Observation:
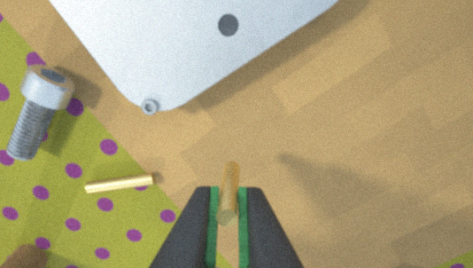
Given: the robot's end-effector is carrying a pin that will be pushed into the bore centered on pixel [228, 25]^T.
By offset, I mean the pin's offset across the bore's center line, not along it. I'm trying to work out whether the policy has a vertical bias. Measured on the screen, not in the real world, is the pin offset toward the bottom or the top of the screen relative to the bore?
Bottom
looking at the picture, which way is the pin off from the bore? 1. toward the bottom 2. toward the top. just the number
1
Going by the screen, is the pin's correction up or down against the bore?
The correction is up on the screen.
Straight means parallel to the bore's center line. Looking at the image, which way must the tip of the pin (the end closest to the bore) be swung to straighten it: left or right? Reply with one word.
left
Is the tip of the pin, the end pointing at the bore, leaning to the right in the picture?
Yes
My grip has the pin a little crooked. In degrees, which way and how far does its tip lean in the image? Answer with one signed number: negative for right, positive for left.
-3°
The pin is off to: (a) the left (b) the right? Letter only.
b
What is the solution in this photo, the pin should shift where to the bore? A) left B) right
A
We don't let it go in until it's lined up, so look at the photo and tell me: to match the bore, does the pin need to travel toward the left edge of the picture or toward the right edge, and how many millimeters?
Toward the left edge, 1.4 mm
